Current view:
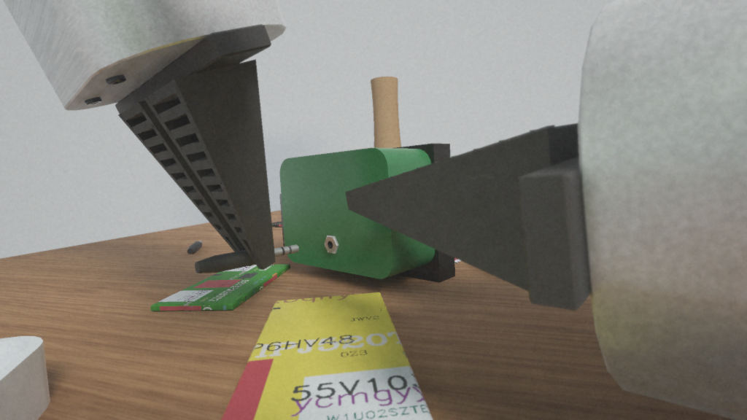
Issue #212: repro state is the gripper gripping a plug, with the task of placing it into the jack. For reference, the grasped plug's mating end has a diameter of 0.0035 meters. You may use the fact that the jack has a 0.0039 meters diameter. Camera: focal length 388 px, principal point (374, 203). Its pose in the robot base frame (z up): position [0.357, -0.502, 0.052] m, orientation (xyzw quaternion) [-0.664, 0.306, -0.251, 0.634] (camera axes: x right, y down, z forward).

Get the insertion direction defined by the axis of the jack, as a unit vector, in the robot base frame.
[1.00, 0.00, 0.00]
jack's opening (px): (330, 244)

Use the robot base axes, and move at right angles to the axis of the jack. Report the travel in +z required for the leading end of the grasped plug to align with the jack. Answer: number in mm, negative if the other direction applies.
-1.5
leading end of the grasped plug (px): (297, 248)
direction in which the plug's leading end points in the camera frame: [0.71, -0.08, 0.70]

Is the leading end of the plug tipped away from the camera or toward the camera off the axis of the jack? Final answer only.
toward

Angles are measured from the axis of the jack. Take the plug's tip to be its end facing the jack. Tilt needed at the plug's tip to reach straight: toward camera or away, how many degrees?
Away, 1.6°
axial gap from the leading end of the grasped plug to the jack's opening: 18.8 mm

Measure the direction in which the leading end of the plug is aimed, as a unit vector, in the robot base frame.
[1.00, -0.03, -0.01]
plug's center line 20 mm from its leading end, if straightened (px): (257, 256)
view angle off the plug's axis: 57.5 degrees
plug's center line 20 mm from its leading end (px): (256, 256)
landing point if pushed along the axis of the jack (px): (329, 241)
